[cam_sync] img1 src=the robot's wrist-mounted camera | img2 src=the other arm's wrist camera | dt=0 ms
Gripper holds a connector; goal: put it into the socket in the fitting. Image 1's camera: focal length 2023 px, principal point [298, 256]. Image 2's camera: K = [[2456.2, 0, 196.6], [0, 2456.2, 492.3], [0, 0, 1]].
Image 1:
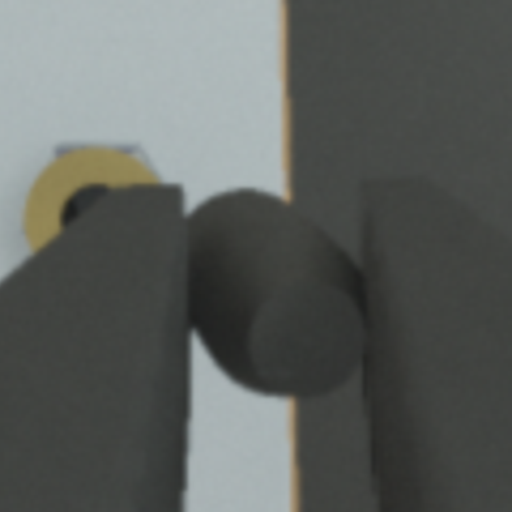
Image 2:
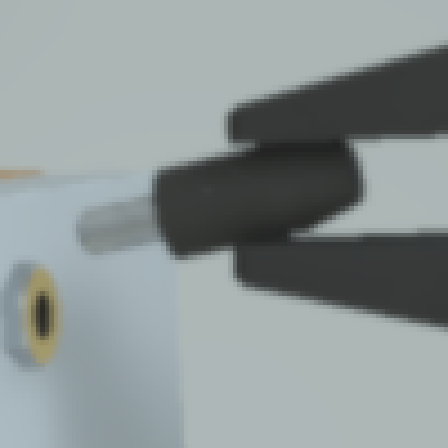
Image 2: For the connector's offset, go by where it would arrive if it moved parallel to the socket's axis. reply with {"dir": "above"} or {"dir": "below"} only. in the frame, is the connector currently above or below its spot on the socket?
{"dir": "above"}

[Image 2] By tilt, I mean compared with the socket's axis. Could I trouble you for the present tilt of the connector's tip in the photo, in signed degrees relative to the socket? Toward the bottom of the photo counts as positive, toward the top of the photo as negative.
+10°
